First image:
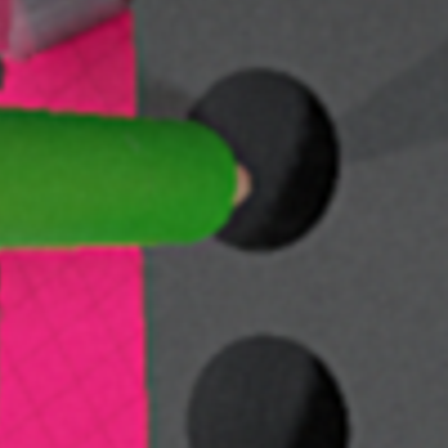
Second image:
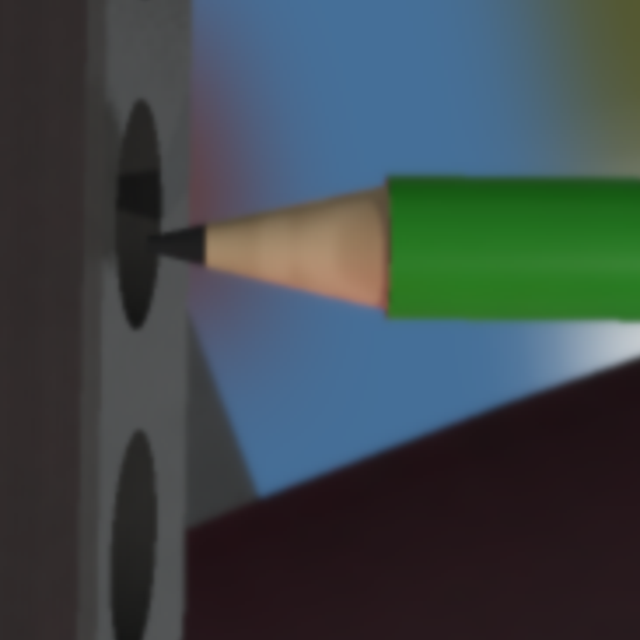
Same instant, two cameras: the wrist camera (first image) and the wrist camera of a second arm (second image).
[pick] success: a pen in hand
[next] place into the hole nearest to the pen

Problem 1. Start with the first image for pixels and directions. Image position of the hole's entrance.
x=257, y=160

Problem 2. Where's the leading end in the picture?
x=249, y=184

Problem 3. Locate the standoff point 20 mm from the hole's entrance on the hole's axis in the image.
x=107, y=158

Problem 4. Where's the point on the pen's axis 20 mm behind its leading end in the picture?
x=140, y=181

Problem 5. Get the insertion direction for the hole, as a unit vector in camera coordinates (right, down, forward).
[0.50, 0.03, 0.86]

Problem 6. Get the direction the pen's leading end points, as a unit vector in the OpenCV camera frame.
[0.37, 0.04, 0.93]

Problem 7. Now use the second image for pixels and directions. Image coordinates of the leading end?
x=146, y=244

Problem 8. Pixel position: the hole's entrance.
x=140, y=214

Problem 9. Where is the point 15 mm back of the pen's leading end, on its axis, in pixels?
x=416, y=247

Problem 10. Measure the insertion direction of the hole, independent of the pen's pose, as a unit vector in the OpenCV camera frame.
[-0.99, -0.01, 0.17]

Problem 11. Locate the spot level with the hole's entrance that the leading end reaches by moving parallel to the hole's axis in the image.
x=138, y=244

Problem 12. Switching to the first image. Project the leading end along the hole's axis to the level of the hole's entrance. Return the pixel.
x=253, y=184

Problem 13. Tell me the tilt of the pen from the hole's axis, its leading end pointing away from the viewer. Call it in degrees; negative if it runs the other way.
8.5

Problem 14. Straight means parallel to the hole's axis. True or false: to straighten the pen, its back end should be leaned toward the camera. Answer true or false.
false

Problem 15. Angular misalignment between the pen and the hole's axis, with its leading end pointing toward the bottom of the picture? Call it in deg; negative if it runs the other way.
0.7
